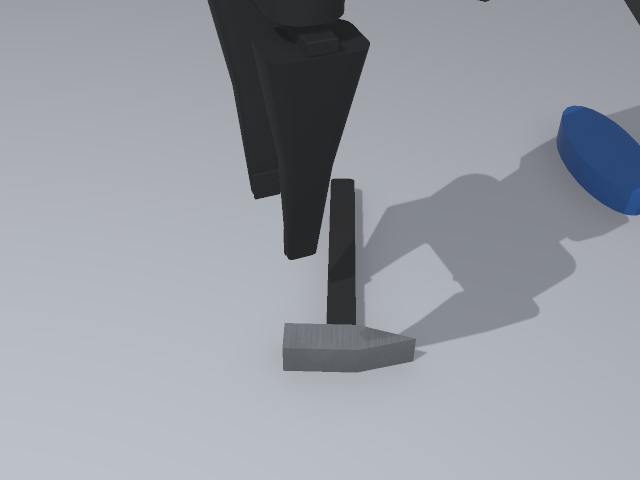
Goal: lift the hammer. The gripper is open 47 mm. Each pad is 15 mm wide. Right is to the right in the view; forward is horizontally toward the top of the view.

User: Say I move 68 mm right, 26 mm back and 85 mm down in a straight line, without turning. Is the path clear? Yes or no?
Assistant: Yes
